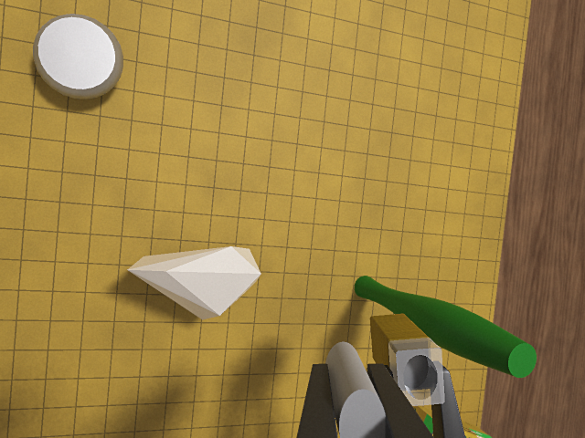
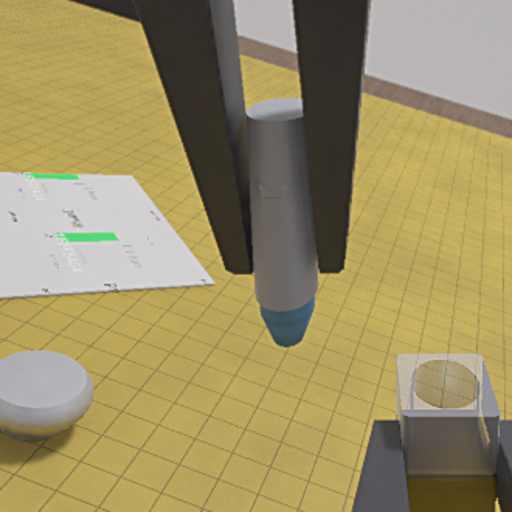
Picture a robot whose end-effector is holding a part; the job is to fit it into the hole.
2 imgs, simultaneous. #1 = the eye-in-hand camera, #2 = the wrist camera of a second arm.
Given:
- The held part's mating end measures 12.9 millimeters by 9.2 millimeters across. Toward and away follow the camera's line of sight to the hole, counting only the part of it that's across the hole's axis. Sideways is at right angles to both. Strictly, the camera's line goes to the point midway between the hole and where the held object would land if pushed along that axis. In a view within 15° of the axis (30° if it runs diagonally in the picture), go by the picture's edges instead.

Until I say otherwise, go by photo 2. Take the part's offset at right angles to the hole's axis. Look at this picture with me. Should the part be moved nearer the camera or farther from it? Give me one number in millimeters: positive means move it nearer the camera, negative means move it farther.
+10 mm
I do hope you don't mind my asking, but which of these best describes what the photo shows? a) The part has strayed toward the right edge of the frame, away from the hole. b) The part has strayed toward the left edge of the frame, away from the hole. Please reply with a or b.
b
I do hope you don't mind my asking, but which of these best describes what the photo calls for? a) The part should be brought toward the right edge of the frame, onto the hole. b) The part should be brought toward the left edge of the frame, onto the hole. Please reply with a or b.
a
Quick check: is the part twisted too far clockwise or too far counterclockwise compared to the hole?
clockwise
